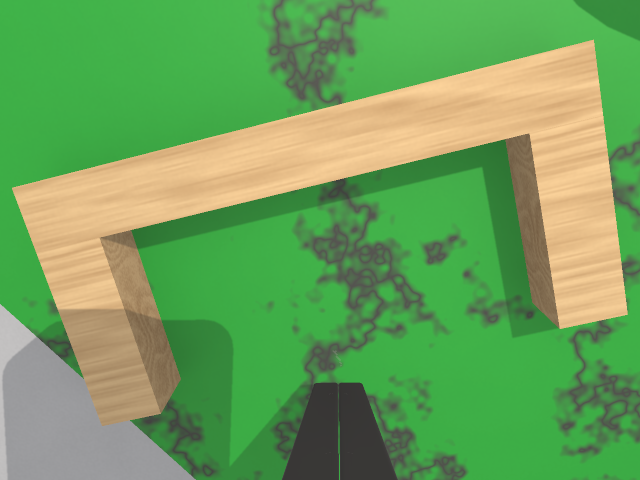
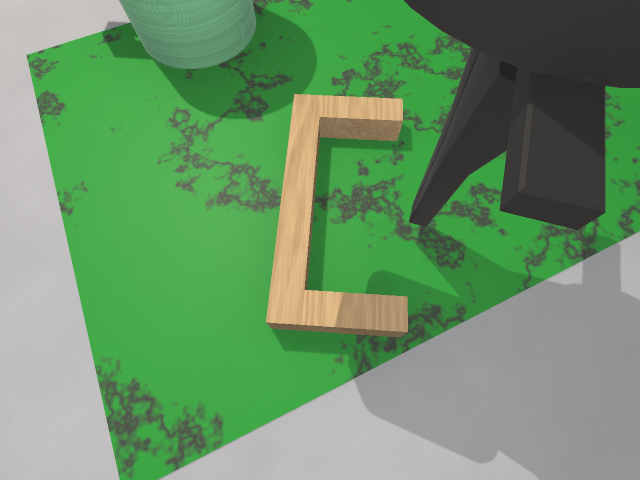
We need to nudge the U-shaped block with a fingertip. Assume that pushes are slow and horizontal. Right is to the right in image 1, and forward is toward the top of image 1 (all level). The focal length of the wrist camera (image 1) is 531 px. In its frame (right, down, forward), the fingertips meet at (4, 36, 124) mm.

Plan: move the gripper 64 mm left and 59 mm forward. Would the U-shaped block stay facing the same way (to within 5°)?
No
